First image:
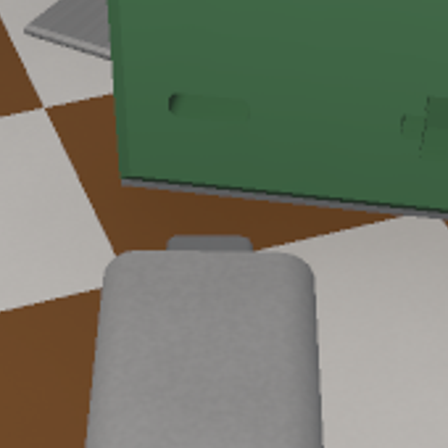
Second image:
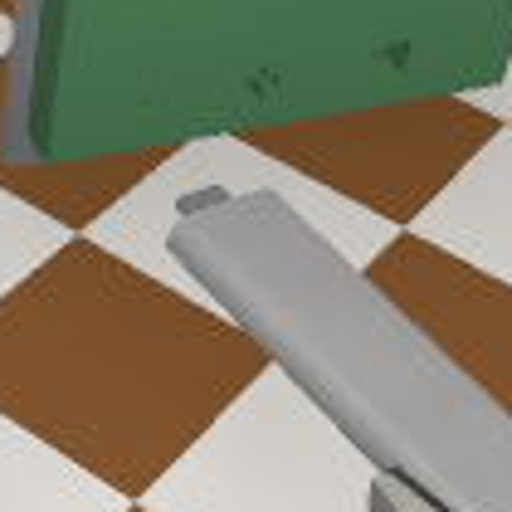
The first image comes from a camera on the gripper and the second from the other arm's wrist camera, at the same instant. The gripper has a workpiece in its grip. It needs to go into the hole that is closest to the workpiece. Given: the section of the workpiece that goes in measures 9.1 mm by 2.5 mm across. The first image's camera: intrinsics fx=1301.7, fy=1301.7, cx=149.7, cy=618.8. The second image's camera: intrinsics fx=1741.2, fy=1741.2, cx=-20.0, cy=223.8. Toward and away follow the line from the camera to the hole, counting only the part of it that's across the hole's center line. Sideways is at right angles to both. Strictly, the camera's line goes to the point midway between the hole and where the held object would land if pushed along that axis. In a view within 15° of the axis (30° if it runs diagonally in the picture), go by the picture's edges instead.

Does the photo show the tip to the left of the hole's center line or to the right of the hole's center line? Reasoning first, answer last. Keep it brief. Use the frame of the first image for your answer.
Tip at [209, 245], hole at [209, 108]
Gap along the axis ≈ 21.5 mm
Pushed straight in, it lands at [248, 132]
Its miss has a component of 44.9 px to the right
Scale that way ≈ 8.63 px/mm
Offset = 44.9 / 8.63 = 5.2 mm
Answer: Right
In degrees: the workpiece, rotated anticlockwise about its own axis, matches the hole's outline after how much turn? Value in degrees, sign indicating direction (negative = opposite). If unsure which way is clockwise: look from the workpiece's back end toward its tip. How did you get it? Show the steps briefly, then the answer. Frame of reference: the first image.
Across its tip, its midline runs from [169, 244] to [250, 246]
Matched to the hole, that would run from [169, 245] to [250, 245]
So it's rolled about 2° clockwise
Answer: 2
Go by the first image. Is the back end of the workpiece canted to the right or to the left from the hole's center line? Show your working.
Tip at [209, 245]
20 mm back along its center line: [206, 371]
If it were straight, that would be at [166, 370]
The difference has a component of 37.1 px to the right
At about 10.21 px/mm, that's 37.1 / 10.21 = 3.6 mm
Its back end leans asin(3.6 / 20) = 10° that way, so its tip points to the left
Answer: Right
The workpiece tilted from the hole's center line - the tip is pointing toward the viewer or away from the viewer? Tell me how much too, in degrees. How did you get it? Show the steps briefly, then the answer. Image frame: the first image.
If it were straight, the workpiece would be seen about 39° from end-on
It's seen about 36° from end-on
Its back end leans 39 - 36 = 3° toward the viewer, so its tip points away from the viewer
Answer: 3° away
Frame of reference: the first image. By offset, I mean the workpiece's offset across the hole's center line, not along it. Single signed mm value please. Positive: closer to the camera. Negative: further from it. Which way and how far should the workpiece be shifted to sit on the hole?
1.1
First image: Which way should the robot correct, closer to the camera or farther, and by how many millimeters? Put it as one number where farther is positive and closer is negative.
-1.1 mm
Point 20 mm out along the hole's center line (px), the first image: [169, 211]
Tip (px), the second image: [197, 196]
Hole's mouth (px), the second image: [122, 108]
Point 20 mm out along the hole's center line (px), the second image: [170, 183]
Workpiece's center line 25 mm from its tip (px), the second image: [292, 290]
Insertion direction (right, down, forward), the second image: [-0.34, -0.65, 0.68]
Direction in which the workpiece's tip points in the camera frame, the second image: [-0.51, -0.60, 0.61]
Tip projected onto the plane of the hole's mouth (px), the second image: [144, 116]
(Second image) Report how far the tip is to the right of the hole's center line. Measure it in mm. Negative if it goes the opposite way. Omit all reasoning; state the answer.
2.5
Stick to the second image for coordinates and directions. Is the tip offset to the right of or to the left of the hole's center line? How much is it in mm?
2.5 mm right
